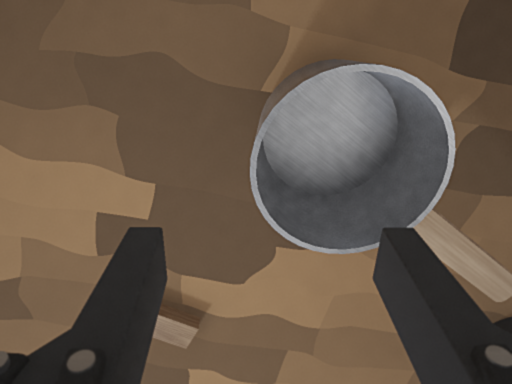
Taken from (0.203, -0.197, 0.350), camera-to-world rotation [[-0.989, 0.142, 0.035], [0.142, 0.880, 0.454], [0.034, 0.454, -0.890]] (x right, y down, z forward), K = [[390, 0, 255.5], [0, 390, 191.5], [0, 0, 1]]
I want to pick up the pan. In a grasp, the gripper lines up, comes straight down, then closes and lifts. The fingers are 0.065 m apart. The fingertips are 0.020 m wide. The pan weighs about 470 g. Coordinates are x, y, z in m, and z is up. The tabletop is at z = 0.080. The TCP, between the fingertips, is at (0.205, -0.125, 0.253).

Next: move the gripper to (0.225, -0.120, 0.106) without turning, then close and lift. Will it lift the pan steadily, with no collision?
Yes.
